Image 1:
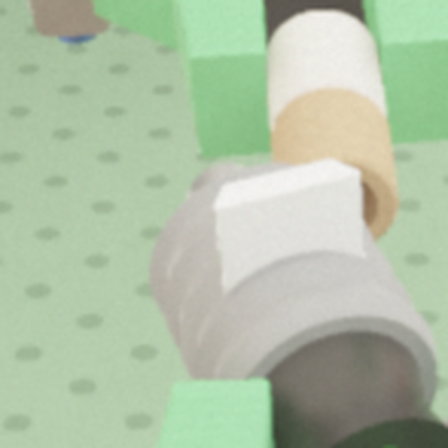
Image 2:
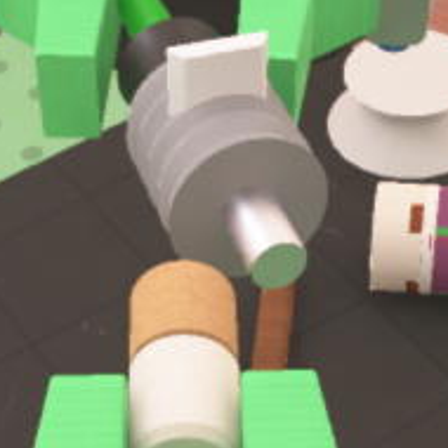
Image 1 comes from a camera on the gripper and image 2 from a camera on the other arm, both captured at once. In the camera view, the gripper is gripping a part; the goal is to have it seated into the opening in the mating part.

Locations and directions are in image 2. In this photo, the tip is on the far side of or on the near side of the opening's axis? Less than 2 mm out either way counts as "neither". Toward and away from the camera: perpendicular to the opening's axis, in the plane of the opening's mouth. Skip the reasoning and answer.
Near side

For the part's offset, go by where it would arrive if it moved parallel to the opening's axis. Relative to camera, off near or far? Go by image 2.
Near

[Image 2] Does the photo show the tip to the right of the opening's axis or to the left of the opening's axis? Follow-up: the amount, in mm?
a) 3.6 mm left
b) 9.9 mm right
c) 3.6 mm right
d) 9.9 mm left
b

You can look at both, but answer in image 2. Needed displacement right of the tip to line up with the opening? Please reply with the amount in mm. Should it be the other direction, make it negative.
-9.9

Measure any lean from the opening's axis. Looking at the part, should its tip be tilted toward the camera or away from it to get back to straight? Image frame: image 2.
toward

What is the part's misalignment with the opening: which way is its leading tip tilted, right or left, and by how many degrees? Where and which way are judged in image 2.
Right, 16 degrees

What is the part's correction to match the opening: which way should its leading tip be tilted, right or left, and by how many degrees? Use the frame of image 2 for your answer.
Left, 16 degrees
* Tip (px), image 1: (221, 192)
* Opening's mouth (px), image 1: (338, 208)
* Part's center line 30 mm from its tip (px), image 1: (342, 417)
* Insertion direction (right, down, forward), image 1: [-0.08, -0.71, 0.70]
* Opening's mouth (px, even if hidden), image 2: (183, 299)
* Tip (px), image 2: (279, 265)
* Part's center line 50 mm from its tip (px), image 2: (146, 22)
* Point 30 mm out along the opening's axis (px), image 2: (180, 134)
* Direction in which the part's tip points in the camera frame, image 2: [0.30, 0.68, -0.67]
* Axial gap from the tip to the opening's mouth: 1.0 mm
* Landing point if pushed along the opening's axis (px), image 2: (279, 271)
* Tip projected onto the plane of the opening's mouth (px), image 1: (221, 185)

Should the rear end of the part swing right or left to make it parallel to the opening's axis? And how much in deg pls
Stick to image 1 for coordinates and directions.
Left, 16 degrees

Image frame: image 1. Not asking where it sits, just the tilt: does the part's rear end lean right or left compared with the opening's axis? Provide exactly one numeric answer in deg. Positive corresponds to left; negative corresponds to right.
-16
